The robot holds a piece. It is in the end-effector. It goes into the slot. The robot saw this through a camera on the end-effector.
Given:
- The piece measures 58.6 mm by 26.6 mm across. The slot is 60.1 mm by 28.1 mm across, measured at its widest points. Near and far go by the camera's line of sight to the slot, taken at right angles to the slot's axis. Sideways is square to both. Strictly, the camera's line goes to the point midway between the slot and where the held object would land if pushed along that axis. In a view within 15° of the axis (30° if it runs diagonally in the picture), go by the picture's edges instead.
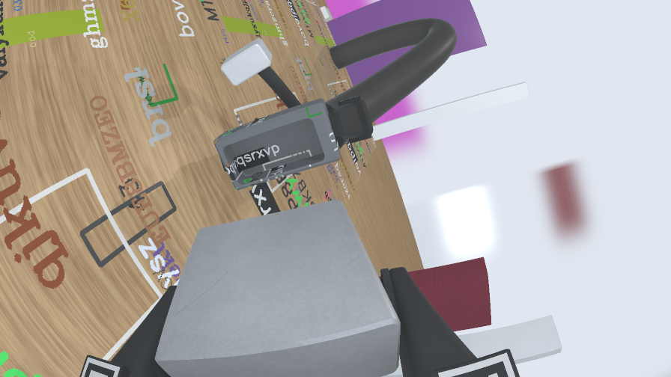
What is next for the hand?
Swing the piece's tail end 8° left and 8° farther from the camera, pivoting on its leading end. Twist it 9° counterclockwise, as seen from its tail end. Move the piece 17.1 mm left and 3.7 mm closer to the camera. Then guide it straight in.
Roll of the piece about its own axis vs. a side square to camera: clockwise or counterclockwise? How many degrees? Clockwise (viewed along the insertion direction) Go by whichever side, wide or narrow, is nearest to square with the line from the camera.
Counterclockwise, 14°
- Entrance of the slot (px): (272, 153)
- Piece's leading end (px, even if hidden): (275, 241)
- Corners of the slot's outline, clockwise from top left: (221, 147), (311, 116), (326, 159), (239, 185)
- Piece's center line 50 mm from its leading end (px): (279, 347)
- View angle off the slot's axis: 24°
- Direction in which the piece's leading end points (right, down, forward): [-0.19, -0.40, 0.90]
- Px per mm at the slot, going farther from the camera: 1.5
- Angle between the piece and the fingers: 14°
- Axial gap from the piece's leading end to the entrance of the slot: 71.4 mm
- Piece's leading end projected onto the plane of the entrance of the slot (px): (295, 169)
